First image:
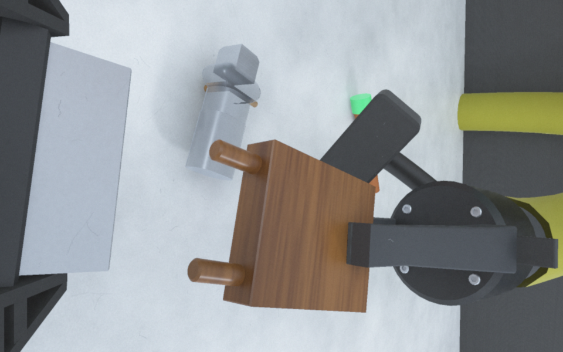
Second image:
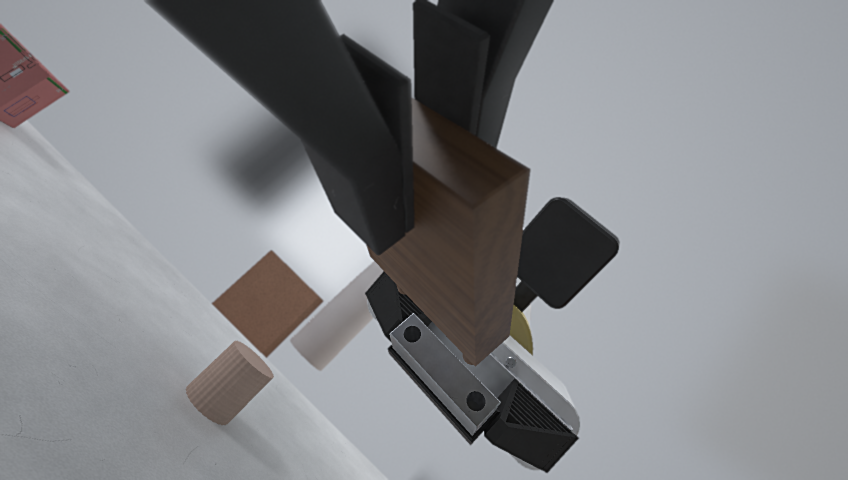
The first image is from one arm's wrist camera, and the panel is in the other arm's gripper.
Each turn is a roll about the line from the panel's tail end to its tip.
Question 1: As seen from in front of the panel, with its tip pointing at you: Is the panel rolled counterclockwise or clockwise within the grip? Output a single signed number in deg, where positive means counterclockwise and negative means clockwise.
3.4
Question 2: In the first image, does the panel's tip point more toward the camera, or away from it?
toward
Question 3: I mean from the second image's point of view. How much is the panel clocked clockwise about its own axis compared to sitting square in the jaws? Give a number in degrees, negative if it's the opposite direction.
3.4
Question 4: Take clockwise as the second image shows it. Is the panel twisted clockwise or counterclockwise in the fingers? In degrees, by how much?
3.4 degrees clockwise
